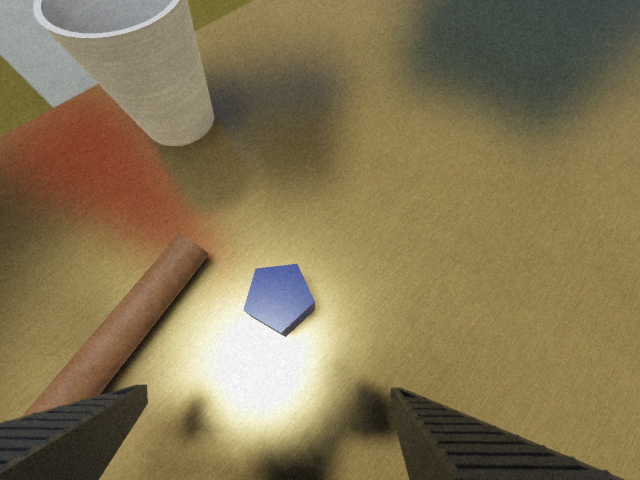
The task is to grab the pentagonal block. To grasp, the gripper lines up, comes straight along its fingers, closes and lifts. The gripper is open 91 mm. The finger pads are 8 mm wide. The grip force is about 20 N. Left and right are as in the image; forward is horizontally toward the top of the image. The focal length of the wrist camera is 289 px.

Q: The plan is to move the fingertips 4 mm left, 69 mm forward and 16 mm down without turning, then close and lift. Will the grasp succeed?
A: No.

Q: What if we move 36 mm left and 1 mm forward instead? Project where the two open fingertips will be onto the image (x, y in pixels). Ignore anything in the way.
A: [50, 390] and [293, 393]

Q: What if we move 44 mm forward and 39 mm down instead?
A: [204, 299] and [366, 301]

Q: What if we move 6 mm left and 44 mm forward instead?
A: [158, 280] and [367, 283]

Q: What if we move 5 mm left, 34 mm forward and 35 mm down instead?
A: [189, 316] and [360, 318]

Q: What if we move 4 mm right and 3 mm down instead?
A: [162, 393] and [399, 396]

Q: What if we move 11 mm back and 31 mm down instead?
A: [178, 415] and [376, 417]
